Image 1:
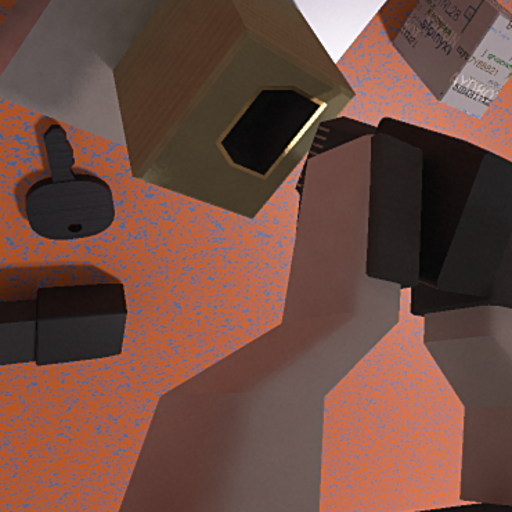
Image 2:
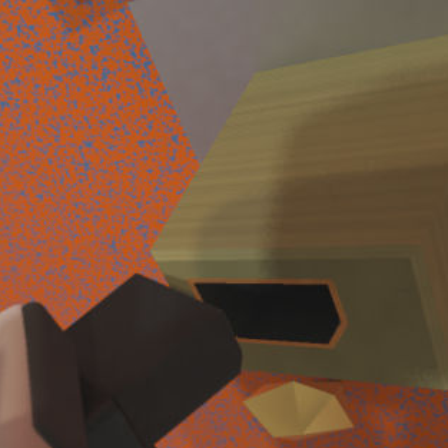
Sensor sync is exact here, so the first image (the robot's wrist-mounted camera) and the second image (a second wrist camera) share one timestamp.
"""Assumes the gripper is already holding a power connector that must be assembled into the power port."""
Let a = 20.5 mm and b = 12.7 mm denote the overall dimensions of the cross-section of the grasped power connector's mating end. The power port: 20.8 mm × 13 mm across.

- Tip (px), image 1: (330, 163)
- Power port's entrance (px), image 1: (267, 129)
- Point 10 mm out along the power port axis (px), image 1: (280, 156)
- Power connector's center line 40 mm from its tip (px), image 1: (469, 220)
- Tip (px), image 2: (193, 323)
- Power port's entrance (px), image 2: (269, 313)
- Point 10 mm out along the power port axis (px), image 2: (244, 364)
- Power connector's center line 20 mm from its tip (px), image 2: (85, 412)
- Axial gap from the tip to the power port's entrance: 11 mm
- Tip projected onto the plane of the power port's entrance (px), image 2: (224, 266)
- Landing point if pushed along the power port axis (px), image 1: (314, 134)
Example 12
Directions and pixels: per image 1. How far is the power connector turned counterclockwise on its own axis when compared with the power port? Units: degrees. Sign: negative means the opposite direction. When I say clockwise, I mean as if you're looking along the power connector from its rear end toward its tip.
4.9
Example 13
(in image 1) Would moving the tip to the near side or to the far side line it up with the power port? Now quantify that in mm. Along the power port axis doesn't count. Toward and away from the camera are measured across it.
Near side, 6 mm
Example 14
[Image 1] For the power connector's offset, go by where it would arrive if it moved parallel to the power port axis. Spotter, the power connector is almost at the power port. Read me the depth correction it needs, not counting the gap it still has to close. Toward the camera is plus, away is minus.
+6 mm
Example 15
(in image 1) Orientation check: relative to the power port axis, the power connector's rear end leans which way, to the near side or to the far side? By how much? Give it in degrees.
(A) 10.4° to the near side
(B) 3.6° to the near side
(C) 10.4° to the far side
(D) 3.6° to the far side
A
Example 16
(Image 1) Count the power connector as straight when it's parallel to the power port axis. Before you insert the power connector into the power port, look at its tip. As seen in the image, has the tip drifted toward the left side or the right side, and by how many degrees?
The left side, 23.0 degrees
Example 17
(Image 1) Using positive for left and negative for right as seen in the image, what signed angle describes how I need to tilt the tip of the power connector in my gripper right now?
-23.0°
